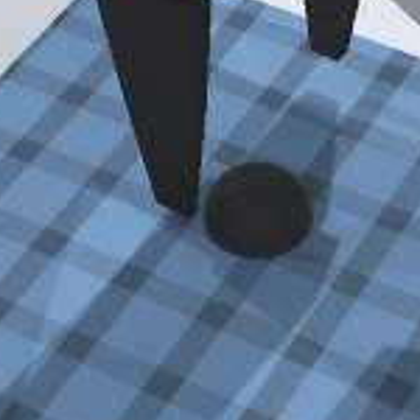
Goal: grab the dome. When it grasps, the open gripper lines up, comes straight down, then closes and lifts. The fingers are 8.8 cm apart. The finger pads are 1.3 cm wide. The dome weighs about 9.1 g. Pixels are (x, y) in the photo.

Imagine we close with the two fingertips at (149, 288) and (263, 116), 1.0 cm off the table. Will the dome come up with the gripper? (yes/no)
no
